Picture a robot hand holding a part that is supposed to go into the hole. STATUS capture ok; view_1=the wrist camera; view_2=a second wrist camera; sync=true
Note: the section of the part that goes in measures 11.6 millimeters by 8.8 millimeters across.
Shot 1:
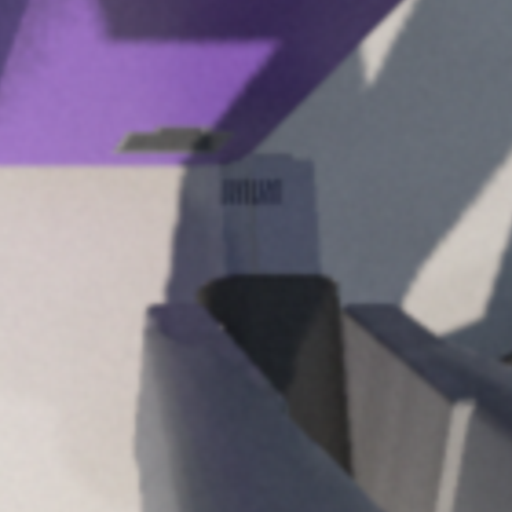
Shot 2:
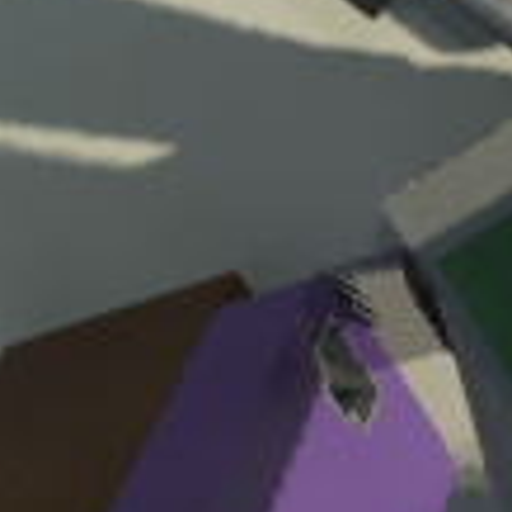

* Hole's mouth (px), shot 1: [172, 142]
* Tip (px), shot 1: [257, 167]
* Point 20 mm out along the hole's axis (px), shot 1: [179, 294]
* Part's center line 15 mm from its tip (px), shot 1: [265, 284]
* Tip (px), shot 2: [331, 324]
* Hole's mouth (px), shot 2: [348, 374]
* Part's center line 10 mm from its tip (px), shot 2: [401, 304]
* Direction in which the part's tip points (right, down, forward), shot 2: [-0.72, 0.30, 0.63]
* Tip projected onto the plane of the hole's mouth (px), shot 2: [302, 332]
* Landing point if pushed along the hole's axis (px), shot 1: [255, 134]

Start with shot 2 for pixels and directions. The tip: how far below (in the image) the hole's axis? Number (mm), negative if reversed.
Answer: -6.5

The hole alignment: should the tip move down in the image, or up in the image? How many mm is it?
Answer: 6.5 mm down

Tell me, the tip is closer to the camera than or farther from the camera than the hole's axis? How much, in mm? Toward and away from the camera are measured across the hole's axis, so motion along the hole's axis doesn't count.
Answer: 7.9 mm closer

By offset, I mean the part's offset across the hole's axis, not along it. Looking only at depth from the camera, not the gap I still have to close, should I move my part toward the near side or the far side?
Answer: Toward the far side.

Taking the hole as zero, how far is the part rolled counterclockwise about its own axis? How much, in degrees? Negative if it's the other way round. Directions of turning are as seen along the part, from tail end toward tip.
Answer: 0

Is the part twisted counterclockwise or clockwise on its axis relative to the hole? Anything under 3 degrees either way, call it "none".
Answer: none
